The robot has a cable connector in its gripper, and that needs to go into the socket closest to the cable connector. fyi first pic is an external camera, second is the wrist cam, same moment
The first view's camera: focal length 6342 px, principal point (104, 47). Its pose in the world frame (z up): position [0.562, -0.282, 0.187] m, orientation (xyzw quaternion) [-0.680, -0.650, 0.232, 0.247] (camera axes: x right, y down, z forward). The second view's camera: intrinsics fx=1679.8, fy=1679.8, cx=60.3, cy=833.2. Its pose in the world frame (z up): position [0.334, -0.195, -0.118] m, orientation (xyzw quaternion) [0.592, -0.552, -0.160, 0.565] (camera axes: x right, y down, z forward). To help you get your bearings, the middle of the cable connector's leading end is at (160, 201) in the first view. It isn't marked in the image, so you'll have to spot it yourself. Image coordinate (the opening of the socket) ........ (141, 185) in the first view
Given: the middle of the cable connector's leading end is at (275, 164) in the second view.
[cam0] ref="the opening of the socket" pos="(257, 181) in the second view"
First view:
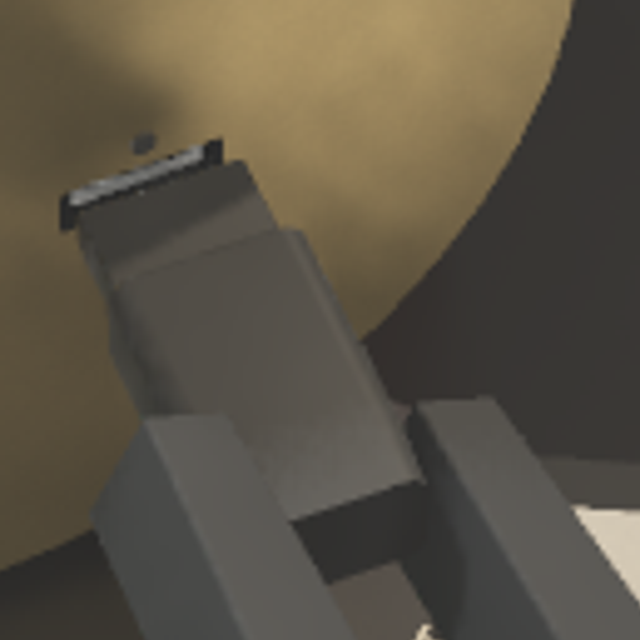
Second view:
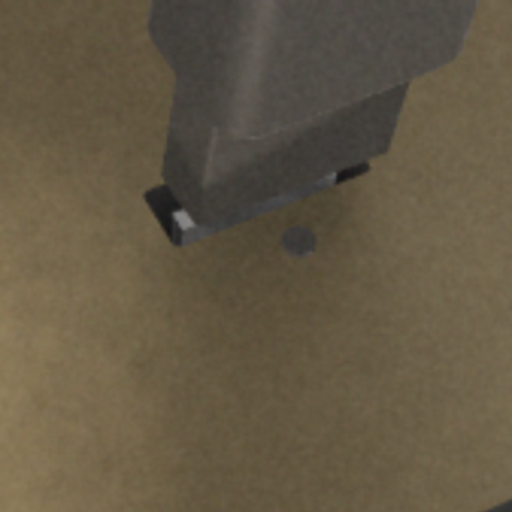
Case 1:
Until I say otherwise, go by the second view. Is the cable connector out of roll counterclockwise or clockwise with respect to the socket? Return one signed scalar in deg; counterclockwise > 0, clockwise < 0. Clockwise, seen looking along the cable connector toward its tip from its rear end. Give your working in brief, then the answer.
Across its tip, its midline runs from (176, 203) to (370, 127)
Matched to the socket, that would run from (174, 199) to (373, 131)
So it's rolled about 2° counterclockwise
Answer: +2

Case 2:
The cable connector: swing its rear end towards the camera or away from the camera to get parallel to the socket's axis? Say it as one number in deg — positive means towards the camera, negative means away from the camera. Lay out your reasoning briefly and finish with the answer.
Tip at (275, 164)
10 mm back along its center line: (308, 22)
If it were straight, that would be at (298, 26)
The difference has a component of 5.8 px away from the camera
At about 14.86 px/mm, that's 5.8 / 14.86 = 0.4 mm
Its rear end leans asin(0.4 / 10) = 2° that way, so its tip points towards the camera
Answer: +2

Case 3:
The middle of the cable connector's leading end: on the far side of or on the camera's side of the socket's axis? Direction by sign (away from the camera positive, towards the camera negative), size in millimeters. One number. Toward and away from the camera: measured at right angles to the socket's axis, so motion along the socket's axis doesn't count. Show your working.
The second view: tip at (275, 164), socket at (257, 181)
The first view: tip at (160, 201), socket at (141, 185)
Let g be the gap along the axis, d the offset away from the second view's camera, and s the offset to the right in the second view
s ≈ 0.9 mm
In the second view it looks 1.0 mm out along the axis: 0.67 g + 0.75 d = 1.0
In the first view it looks 0.6 mm across the axis (right is positive): -0.81 d - 0.58 s = 0.6
Solving: g = 3.0 mm, d = -1.4 mm
Answer: -1.4

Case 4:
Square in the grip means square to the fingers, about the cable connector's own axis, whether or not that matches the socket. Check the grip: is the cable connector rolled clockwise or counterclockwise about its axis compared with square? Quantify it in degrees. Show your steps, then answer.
Across its tip, its midline runs from (176, 203) to (370, 127)
Square in the fingers, that would run from (161, 160) to (387, 169)
So it's rolled about 28° counterclockwise
Answer: counterclockwise, 28 degrees

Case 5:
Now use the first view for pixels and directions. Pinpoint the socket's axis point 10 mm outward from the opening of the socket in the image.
(200, 284)

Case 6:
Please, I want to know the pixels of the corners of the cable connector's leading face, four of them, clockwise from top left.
(75, 210), (243, 155), (244, 191), (77, 246)

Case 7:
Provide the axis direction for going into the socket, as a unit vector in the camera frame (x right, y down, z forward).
[-0.42, -0.70, 0.58]

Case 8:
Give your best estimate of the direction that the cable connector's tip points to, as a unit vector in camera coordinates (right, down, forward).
[-0.36, -0.72, 0.59]

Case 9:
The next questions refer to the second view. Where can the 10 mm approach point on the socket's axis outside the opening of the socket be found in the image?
(277, 49)

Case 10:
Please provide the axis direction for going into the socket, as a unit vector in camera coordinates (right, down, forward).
[0.00, 0.34, 0.94]

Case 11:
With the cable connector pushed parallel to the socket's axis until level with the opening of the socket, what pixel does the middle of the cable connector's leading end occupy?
(269, 201)

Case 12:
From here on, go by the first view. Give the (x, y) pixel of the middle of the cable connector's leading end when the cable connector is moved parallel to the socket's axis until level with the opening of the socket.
(142, 171)

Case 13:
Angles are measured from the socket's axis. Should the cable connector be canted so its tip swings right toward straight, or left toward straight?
Left
